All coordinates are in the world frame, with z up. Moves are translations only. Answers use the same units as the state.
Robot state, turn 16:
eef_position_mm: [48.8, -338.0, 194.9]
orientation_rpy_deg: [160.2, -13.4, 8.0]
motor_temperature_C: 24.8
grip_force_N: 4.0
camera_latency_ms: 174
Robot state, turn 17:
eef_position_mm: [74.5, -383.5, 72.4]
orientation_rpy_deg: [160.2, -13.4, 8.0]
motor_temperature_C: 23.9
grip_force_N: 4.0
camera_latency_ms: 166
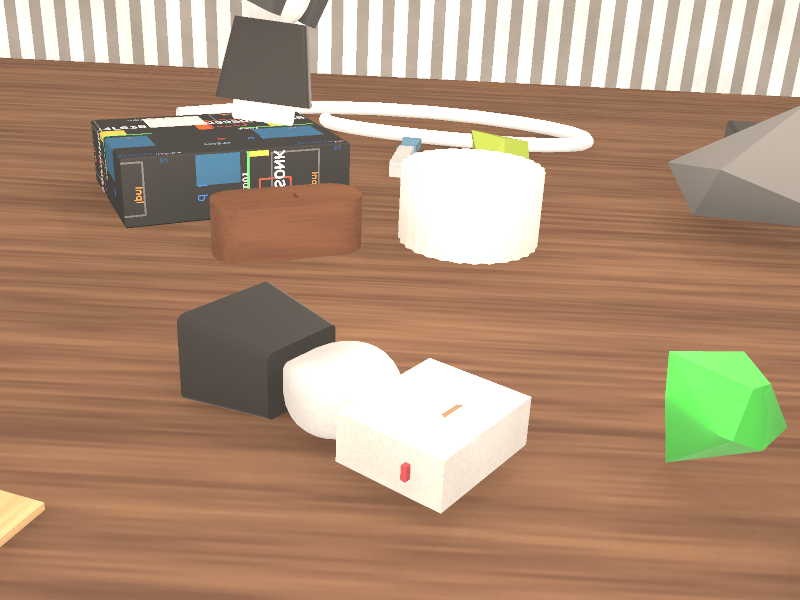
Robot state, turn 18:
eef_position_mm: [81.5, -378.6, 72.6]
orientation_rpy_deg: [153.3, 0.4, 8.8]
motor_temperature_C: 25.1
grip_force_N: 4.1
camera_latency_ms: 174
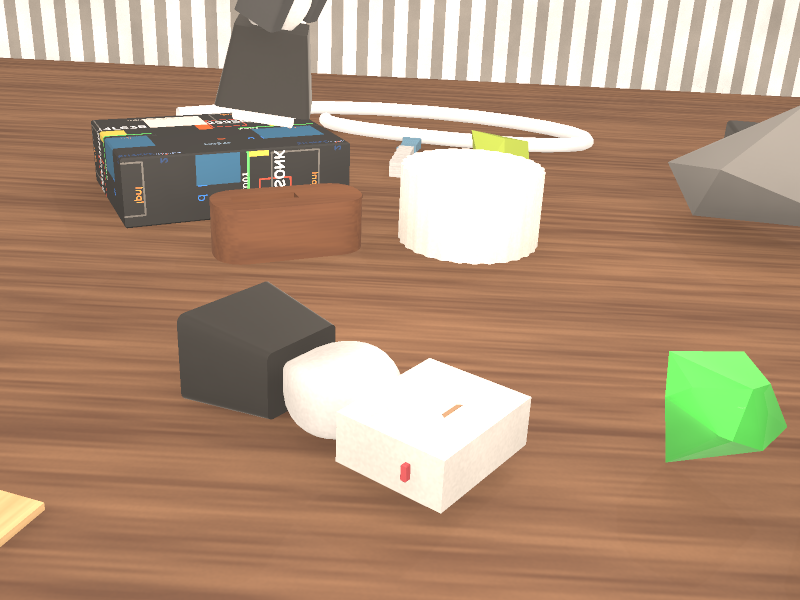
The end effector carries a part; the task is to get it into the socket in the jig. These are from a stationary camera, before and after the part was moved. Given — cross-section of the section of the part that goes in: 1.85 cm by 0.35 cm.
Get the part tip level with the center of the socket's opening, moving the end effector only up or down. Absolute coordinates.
[81.5, -378.6, 49.5]
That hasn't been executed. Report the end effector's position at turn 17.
[74.5, -383.5, 72.4]
